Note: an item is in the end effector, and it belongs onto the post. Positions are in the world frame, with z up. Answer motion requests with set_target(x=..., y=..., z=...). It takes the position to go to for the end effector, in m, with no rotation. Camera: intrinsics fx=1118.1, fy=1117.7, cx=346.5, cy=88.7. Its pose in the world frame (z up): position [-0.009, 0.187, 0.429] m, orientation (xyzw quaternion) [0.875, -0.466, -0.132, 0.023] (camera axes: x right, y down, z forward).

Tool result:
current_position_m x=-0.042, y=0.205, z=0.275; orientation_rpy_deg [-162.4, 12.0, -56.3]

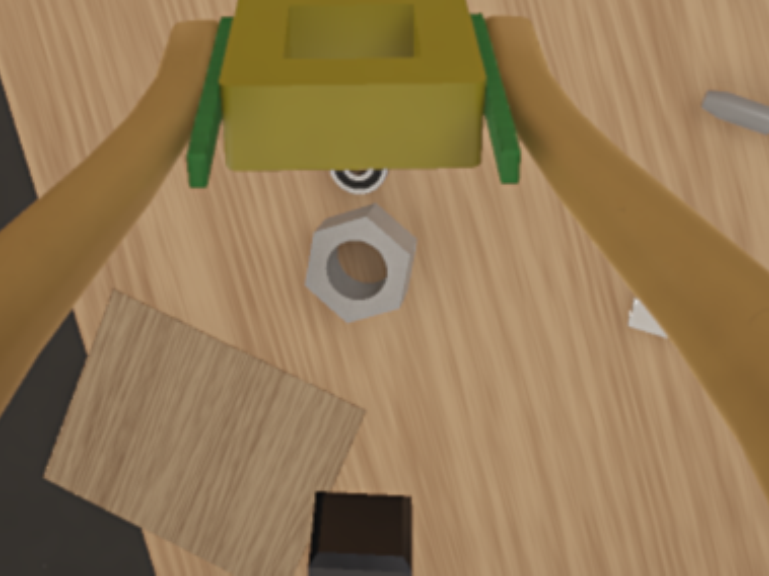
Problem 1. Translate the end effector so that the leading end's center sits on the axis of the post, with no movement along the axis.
set_target(x=-0.041, y=0.201, z=0.278)
